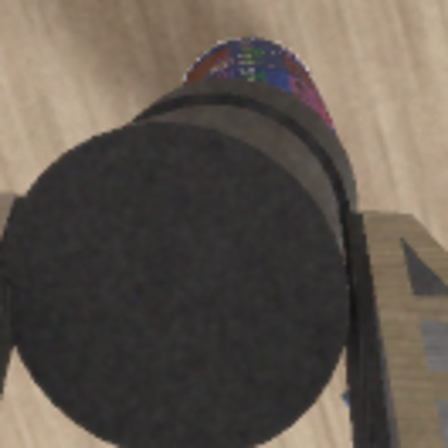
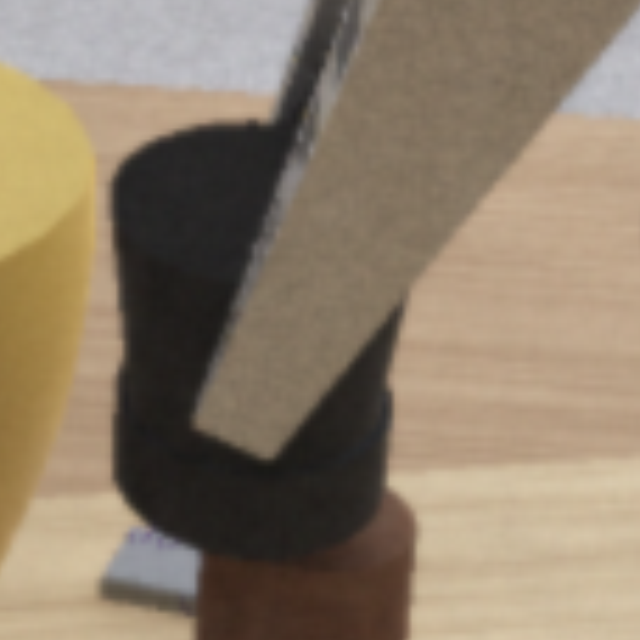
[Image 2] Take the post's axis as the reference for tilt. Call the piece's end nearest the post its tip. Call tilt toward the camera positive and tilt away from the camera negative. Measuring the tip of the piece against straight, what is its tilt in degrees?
-10°
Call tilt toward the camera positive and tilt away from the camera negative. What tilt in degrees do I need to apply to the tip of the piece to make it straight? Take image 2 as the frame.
+10°
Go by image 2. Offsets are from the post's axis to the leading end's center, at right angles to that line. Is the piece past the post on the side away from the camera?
No
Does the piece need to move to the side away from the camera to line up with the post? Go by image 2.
Yes
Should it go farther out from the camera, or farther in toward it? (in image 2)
Farther out from the camera, 4 mm.
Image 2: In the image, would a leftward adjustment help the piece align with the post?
No
